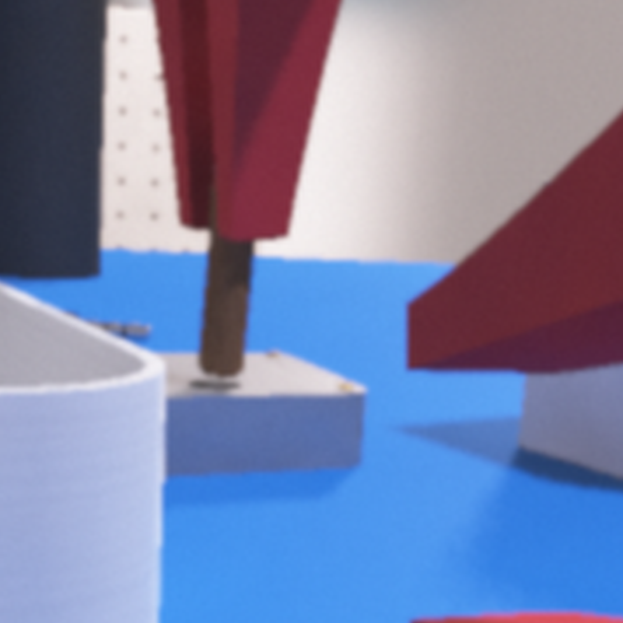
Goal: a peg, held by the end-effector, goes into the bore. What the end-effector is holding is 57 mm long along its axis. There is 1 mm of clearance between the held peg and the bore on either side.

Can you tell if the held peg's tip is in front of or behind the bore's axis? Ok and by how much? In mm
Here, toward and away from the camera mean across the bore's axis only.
Hard to tell from this view: somewhere between 18.0 mm in front and 2.0 mm behind. A closer look or another angle would help.

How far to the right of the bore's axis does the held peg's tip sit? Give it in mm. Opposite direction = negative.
1.1

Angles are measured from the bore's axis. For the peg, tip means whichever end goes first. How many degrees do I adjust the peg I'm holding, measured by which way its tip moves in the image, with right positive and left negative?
3°

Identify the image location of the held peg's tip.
(219, 375)

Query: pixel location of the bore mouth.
(215, 384)

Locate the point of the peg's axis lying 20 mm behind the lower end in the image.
(227, 294)

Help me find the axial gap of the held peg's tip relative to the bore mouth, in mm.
2.6 mm

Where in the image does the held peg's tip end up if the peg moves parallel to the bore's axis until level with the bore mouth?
(219, 385)

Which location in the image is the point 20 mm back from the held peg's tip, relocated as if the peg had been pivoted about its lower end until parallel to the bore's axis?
(223, 294)
